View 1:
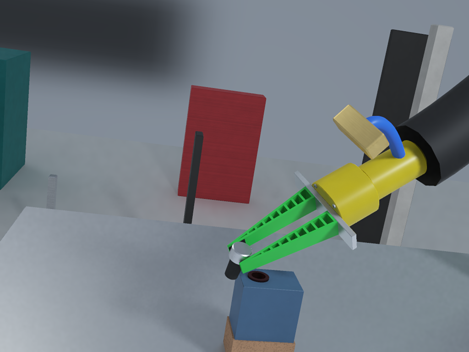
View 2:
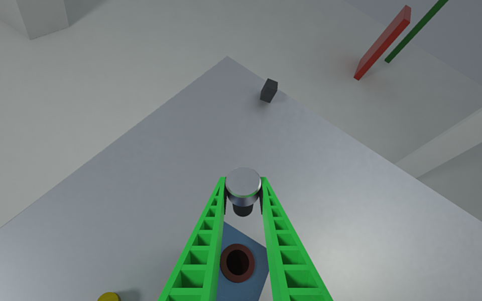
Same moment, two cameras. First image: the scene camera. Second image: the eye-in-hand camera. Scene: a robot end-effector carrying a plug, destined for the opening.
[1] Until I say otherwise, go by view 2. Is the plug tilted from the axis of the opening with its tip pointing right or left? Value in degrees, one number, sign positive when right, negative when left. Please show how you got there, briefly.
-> Tip at (242, 207)
30 mm back along its center line: (243, 187)
If it were straight, that would be at (258, 189)
The difference has a component of 14.5 px left
At about 1.48 px/mm, that's 14.5 / 1.48 = 9.8 mm
Its rear end leans asin(9.8 / 30) = 19° that way, so its tip points right
Answer: 19
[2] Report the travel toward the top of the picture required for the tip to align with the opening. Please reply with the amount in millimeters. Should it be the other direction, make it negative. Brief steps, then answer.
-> Tip at (242, 207), opening at (237, 262)
Gap along the axis ≈ 5.5 mm
Pushed straight in, it lands at (240, 210)
Its miss has a component of 52.1 px toward the top of the picture
Scale that way ≈ 1.42 px/mm
Offset = 52.1 / 1.42 = 36.7 mm
Answer: -36.7
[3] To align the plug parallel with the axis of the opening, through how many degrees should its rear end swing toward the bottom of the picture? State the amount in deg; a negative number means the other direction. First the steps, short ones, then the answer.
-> Tip at (242, 207)
30 mm back along its center line: (243, 187)
If it were straight, that would be at (258, 189)
The difference has a component of 0.7 px toward the top of the picture
At about 1.4 px/mm, that's 0.7 / 1.4 = 0.5 mm
Its rear end leans asin(0.5 / 30) = 1° that way, so its tip points toward the bottom of the picture
Answer: 1
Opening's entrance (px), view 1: (258, 275)
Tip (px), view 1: (231, 274)
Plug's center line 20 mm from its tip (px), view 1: (237, 261)
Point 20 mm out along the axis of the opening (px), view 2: (248, 255)
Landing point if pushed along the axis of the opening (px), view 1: (230, 279)
